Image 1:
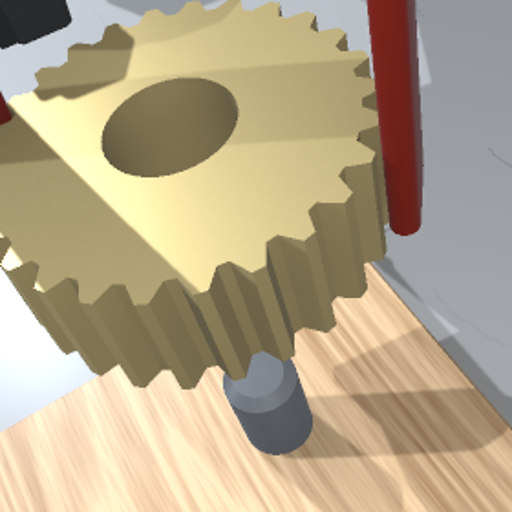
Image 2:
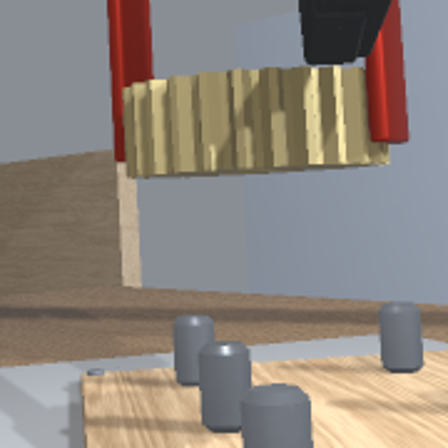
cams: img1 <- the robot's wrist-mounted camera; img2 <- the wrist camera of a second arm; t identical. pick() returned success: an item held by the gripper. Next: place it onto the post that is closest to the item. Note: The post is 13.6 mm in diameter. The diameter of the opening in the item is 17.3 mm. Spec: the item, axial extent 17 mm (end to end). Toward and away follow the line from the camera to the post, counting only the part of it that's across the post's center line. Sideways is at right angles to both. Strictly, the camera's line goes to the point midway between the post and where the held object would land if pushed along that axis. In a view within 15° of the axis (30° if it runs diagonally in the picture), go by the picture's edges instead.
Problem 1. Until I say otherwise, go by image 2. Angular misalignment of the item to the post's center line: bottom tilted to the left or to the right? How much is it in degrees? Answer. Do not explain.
0°
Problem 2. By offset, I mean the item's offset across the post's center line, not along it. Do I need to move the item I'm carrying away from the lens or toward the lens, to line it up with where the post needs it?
I need to move it toward the lens.
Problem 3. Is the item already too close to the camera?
No
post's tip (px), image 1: (257, 373)
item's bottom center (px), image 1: (202, 218)
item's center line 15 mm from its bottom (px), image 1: (173, 138)
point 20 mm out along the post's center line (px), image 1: (230, 310)
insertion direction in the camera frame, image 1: [0.00, 0.63, 0.78]
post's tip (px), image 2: (274, 388)
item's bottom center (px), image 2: (256, 171)
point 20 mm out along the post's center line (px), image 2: (268, 284)
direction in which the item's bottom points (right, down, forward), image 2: [0.05, 1.00, -0.08]
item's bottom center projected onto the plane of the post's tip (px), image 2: (269, 387)
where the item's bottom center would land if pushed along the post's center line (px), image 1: (263, 374)
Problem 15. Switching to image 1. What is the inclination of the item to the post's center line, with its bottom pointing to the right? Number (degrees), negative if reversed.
0
